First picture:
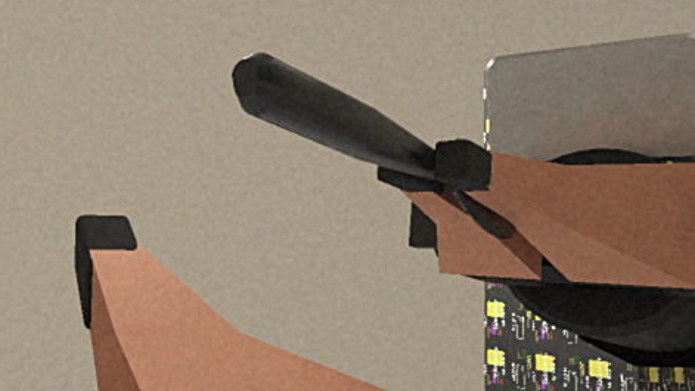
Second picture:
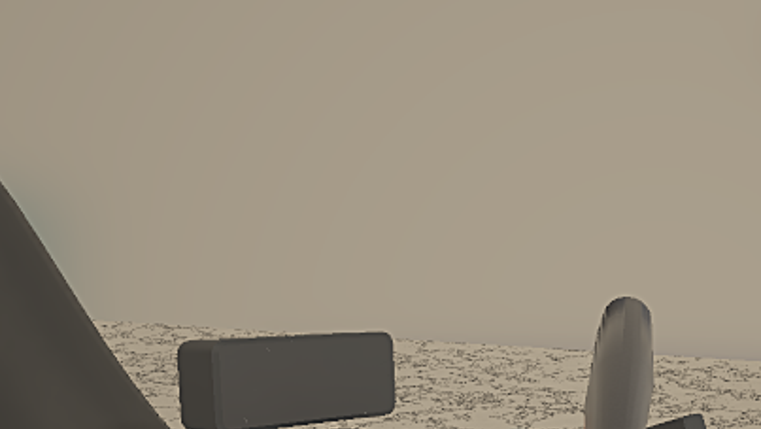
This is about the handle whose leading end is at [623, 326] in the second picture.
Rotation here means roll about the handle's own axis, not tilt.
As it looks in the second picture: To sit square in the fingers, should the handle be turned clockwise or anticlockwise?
Anticlockwise
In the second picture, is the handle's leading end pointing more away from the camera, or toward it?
Away
